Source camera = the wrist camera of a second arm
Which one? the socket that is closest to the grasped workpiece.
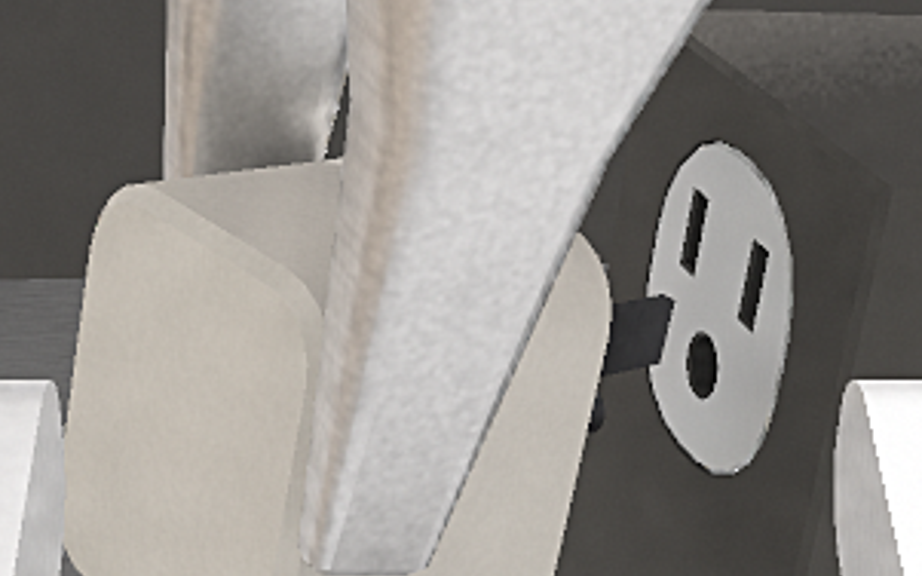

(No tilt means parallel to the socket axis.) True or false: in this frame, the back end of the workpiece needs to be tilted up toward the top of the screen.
True

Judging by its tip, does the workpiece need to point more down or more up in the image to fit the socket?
down

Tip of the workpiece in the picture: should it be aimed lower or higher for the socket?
lower

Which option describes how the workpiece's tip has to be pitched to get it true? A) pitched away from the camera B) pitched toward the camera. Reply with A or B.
B

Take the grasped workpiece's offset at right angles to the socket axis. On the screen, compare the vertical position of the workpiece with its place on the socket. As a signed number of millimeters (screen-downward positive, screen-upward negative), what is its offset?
+3.8 mm

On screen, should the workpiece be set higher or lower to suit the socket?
higher

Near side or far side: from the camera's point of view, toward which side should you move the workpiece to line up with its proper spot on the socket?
Near side
